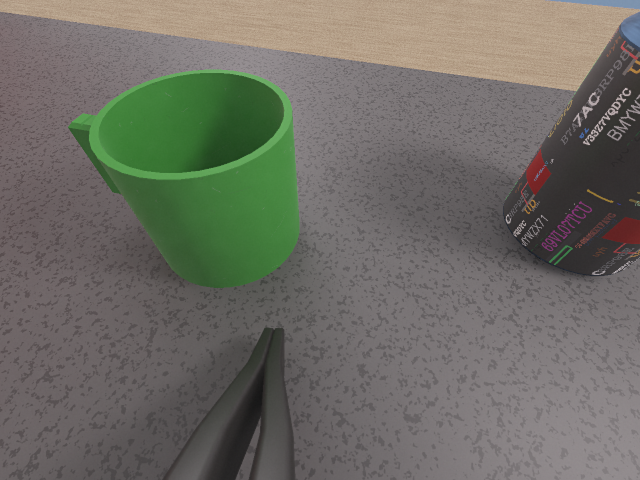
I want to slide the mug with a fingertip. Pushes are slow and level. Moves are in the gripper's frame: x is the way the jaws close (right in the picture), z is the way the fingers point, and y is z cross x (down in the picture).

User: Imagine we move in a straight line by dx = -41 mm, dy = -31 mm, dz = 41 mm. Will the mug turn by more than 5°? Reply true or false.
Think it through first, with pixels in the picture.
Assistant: The push goes from (274, 348) to (210, 253).
In the picture, it goes mostly up.
The center of mass is at (210, 189). Projected to the push's height, it's at (220, 217).
The push's line passes left of the center of mass.
Pushing up, left of the center of mass, turns it clockwise.
Answer: true
